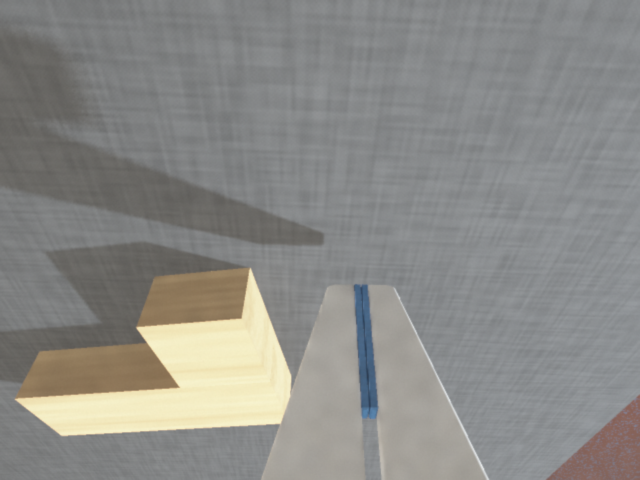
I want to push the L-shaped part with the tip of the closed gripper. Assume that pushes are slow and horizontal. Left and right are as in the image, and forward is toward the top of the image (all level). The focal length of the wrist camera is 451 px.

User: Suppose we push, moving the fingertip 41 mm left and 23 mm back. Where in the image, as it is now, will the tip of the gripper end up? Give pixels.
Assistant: [210, 340]

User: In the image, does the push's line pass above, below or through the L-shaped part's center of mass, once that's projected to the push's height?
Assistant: Above it

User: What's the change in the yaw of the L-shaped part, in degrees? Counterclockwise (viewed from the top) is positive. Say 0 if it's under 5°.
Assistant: 14
